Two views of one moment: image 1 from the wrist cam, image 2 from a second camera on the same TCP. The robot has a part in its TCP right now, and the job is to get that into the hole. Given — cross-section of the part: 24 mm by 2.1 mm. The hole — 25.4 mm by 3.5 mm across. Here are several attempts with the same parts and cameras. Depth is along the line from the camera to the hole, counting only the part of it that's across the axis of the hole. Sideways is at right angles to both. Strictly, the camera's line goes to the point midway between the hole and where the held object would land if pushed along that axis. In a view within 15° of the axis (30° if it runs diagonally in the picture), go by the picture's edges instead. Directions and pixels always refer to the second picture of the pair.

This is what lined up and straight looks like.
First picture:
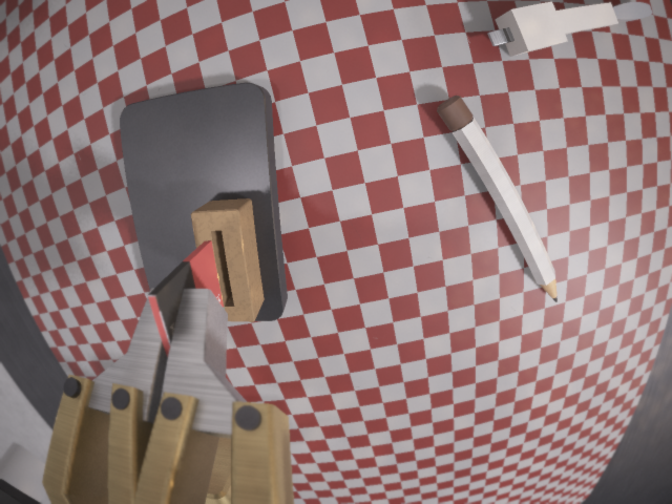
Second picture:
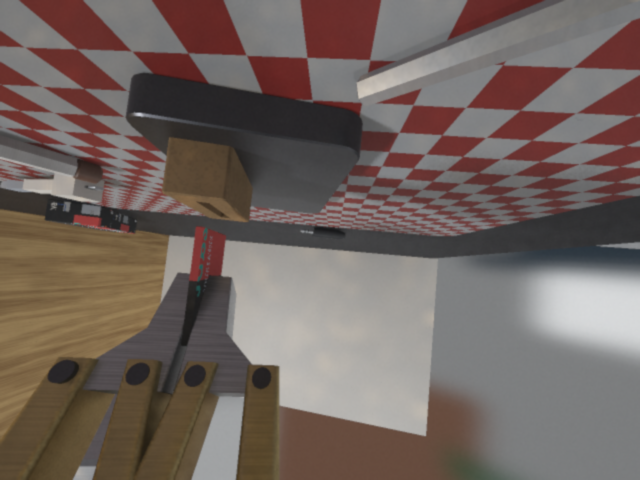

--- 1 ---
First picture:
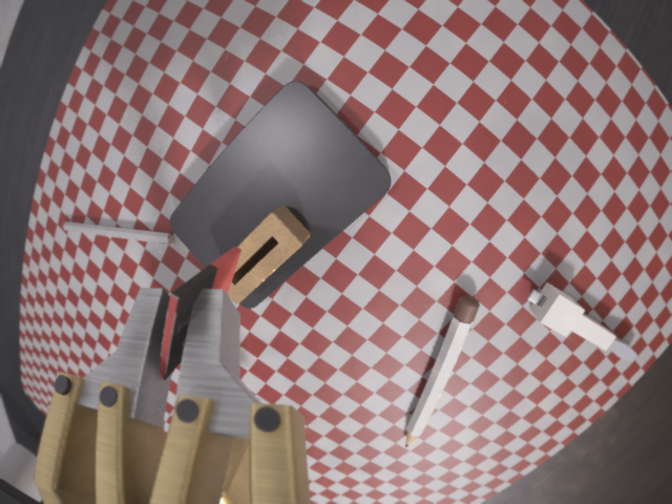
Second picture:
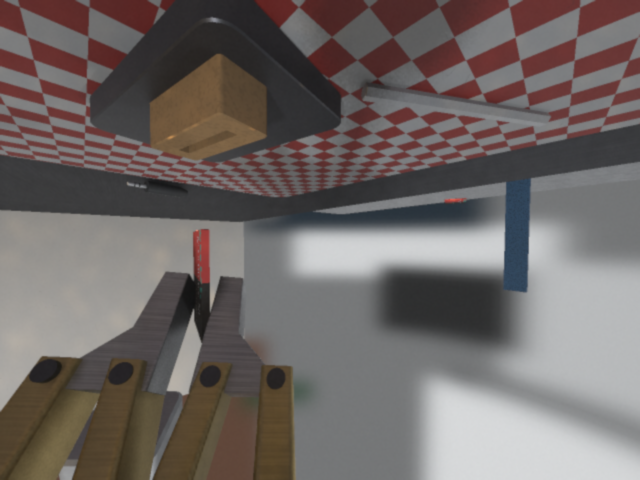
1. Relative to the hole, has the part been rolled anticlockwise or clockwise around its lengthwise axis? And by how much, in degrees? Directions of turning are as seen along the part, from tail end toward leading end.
24.0° anticlockwise

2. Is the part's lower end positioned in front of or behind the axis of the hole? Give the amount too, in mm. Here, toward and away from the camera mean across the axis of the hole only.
3 mm behind

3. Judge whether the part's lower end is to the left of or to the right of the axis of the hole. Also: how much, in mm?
2 mm left

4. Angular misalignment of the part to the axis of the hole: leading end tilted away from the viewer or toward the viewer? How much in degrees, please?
0.2° away

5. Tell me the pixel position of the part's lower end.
[200, 230]

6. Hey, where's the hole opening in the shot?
[205, 143]

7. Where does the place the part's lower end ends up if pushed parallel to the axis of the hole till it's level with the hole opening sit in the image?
[199, 145]

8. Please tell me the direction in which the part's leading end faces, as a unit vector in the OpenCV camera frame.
[0.00, -1.00, -0.03]

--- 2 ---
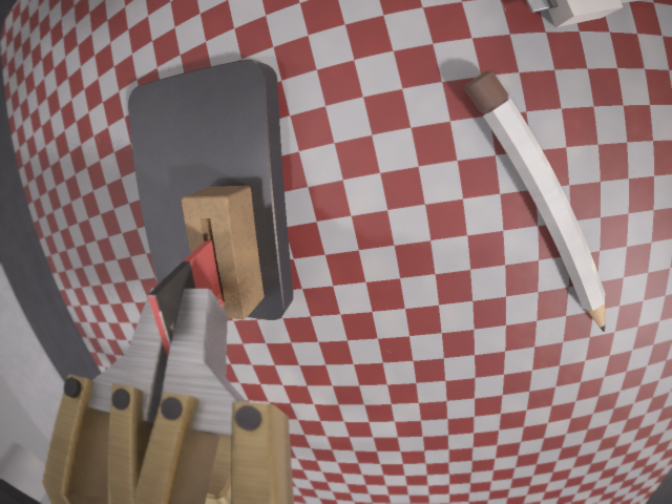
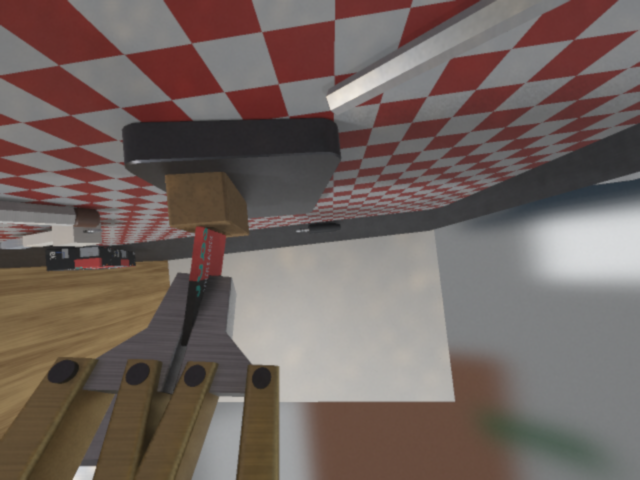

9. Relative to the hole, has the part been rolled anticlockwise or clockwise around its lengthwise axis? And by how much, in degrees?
0.0°

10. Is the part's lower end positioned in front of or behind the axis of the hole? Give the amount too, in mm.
5 mm in front

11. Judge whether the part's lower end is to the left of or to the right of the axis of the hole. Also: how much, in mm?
2 mm left

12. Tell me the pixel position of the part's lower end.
[213, 231]

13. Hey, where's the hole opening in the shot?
[218, 232]

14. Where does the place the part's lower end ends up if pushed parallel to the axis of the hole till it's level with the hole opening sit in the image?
[213, 230]

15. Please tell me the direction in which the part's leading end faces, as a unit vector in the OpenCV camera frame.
[0.10, -0.99, 0.06]

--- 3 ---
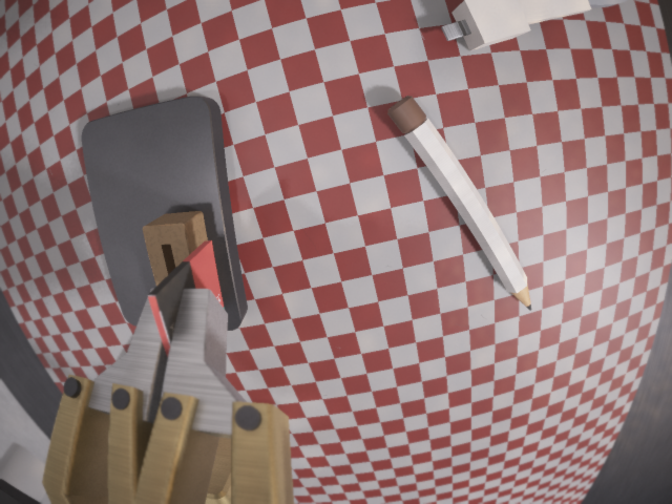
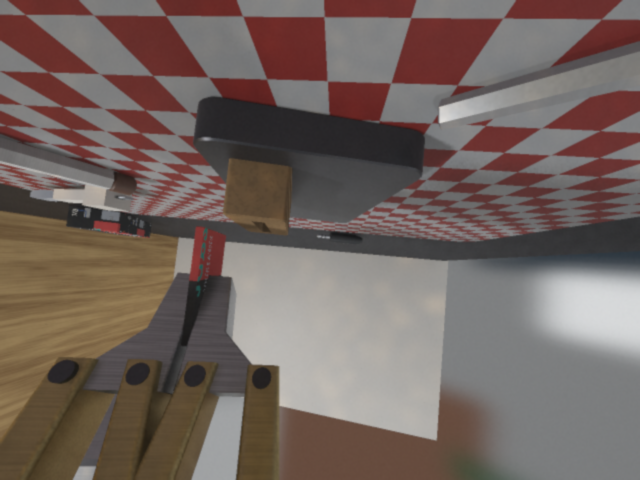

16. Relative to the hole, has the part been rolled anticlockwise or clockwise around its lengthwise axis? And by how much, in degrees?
0.9° clockwise

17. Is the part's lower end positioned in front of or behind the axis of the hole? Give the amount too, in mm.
5 mm behind

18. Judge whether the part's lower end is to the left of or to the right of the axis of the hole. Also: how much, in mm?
15 mm left

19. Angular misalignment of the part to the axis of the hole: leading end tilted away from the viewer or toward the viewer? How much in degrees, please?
0.0°

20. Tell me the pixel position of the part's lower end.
[213, 231]

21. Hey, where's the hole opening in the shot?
[263, 227]

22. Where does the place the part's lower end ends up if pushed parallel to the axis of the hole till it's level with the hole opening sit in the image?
[214, 223]

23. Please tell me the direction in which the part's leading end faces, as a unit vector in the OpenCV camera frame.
[0.10, -0.99, 0.06]
